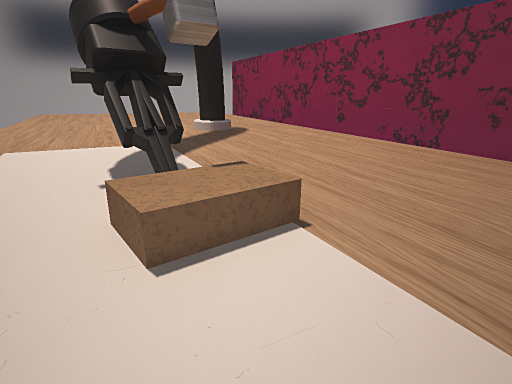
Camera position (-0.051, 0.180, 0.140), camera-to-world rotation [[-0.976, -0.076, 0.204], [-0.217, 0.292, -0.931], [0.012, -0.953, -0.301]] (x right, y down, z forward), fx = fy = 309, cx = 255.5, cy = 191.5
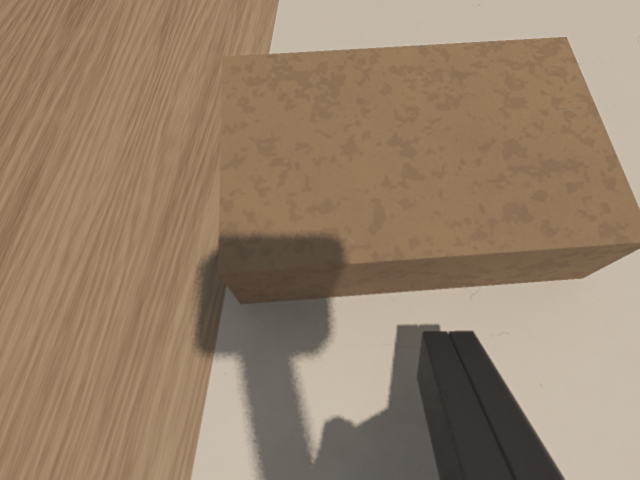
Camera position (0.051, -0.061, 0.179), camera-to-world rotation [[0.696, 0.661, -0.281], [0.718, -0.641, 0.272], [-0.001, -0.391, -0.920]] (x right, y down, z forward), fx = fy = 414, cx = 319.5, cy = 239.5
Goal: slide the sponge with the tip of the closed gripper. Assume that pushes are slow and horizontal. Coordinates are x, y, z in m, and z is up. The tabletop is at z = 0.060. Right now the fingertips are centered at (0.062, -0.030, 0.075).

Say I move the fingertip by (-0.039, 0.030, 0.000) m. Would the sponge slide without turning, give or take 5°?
Yes

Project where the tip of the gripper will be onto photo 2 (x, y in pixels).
(403, 182)

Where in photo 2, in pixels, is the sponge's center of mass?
(405, 169)
